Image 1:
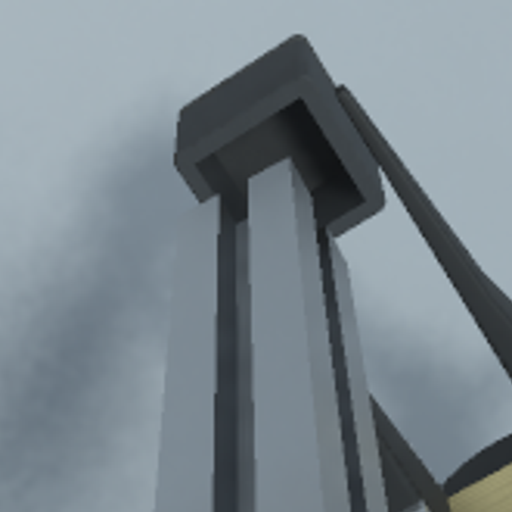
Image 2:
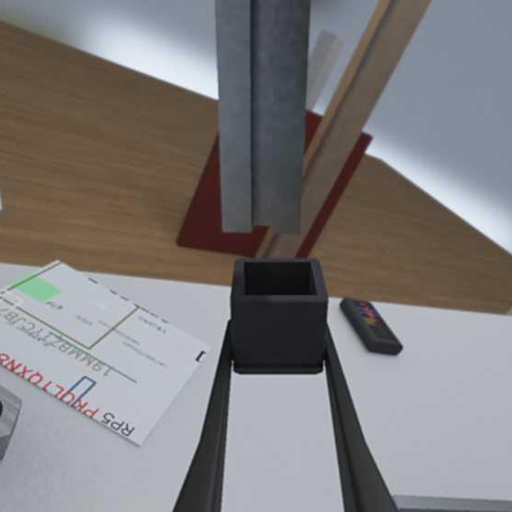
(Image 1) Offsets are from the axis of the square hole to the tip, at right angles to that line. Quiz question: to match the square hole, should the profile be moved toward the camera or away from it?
Toward it
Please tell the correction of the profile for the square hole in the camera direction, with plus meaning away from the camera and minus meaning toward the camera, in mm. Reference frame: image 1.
-3 mm
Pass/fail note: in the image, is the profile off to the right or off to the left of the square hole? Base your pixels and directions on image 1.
Off to the left
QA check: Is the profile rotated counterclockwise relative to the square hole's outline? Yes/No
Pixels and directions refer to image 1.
No
